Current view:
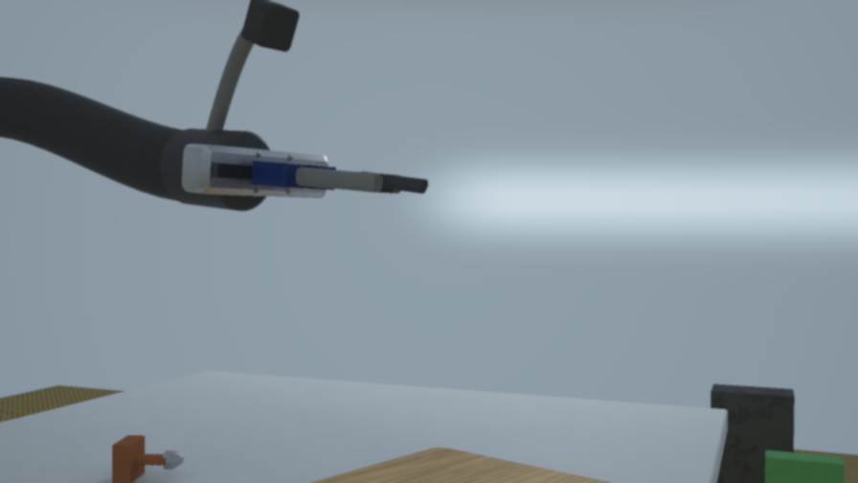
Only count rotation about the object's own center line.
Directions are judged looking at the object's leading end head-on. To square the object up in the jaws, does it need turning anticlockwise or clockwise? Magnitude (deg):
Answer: 29.1° anticlockwise
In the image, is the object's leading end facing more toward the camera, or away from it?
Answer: toward
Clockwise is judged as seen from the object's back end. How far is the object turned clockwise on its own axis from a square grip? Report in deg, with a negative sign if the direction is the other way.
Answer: -29.1
